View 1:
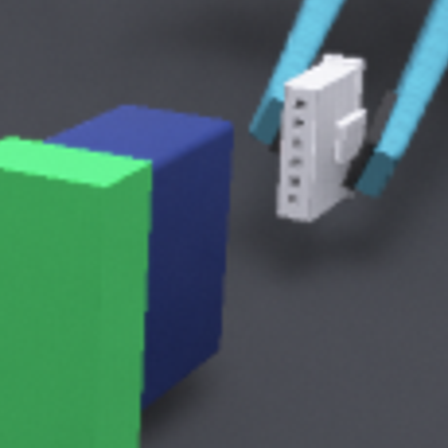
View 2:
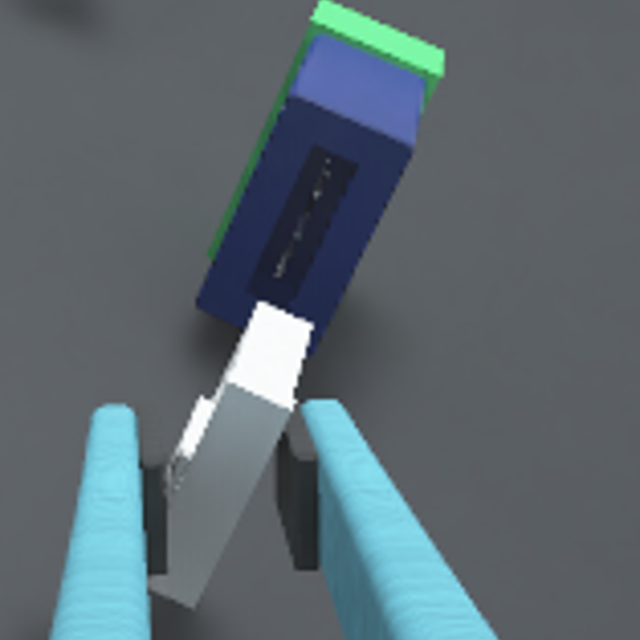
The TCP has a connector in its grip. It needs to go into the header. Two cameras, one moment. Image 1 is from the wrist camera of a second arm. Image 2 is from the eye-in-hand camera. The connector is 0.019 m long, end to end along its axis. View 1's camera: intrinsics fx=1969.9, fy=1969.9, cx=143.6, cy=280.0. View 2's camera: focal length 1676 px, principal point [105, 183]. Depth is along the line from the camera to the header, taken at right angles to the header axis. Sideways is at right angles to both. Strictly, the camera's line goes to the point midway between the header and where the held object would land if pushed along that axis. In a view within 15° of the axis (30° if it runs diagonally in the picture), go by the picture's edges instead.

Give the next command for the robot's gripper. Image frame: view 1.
It's lined up and straight, so push it straight in.
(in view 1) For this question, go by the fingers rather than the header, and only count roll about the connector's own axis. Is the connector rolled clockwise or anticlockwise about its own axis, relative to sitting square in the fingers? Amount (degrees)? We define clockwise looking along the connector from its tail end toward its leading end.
23.0 degrees clockwise
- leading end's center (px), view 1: [296, 153]
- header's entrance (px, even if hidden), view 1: [170, 229]
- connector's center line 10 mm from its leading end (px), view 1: [320, 139]
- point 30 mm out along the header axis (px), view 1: [257, 177]
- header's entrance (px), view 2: [300, 229]
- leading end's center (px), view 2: [244, 399]
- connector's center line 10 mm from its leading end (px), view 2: [227, 448]
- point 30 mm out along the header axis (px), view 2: [266, 331]
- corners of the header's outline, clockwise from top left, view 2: [312, 143], [360, 164], [289, 312], [243, 291]
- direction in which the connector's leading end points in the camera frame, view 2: [0.23, -0.33, 0.92]
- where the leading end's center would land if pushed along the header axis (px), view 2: [300, 229]
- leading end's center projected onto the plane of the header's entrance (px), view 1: [170, 230]
